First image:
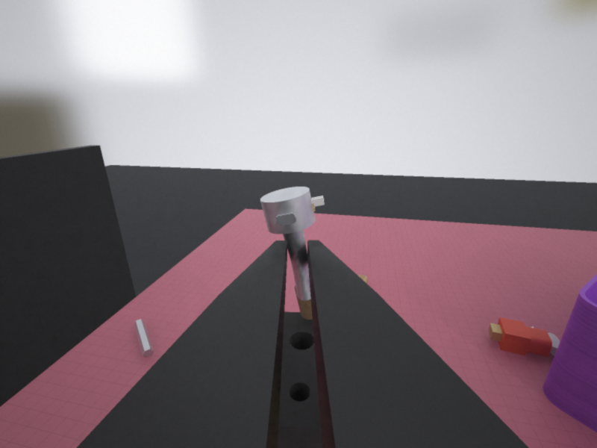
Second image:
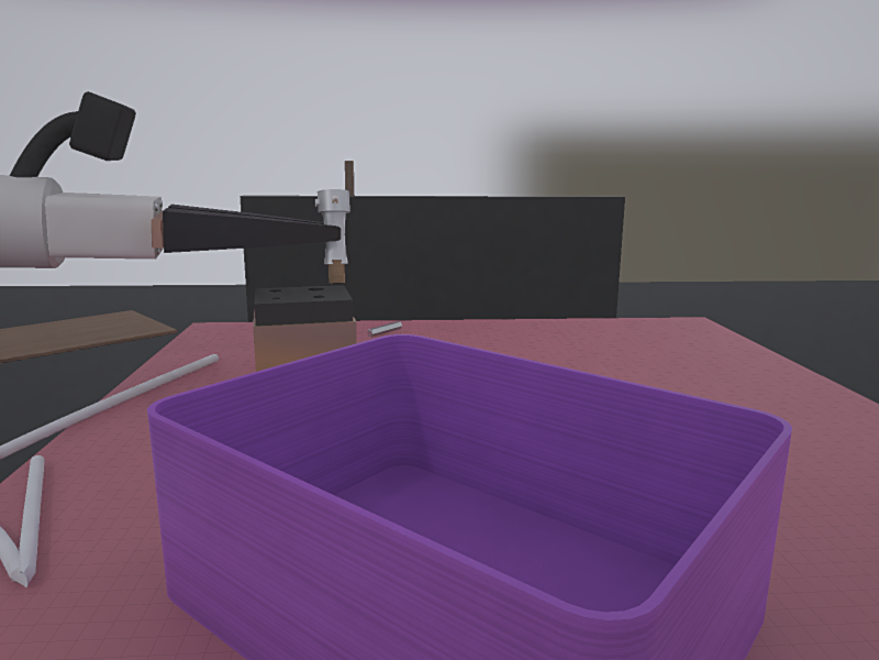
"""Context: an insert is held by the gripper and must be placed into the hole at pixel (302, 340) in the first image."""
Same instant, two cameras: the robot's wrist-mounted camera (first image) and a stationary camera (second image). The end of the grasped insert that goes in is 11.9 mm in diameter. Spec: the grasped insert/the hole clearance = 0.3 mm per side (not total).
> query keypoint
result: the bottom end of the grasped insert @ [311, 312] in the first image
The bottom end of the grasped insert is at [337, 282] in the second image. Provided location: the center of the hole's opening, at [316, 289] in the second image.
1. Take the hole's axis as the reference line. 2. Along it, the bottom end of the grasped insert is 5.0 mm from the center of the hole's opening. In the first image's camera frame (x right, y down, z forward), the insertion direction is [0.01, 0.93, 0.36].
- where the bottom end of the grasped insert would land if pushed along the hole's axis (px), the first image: [311, 320]
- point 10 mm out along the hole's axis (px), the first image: [301, 323]
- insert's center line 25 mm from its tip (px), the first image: [302, 272]
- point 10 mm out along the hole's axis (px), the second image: [315, 275]
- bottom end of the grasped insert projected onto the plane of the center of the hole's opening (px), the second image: [337, 289]
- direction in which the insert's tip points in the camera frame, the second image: [0.03, 1.00, 0.06]

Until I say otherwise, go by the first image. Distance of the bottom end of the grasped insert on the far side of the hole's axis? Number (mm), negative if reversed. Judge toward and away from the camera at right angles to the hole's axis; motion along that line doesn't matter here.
15

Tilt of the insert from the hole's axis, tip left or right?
right

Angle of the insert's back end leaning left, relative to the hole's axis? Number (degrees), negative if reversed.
11.3
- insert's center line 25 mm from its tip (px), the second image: [335, 249]

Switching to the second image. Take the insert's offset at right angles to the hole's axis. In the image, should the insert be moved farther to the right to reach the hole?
No

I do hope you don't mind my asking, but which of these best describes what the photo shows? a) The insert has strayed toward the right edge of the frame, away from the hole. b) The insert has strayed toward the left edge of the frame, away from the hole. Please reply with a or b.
a
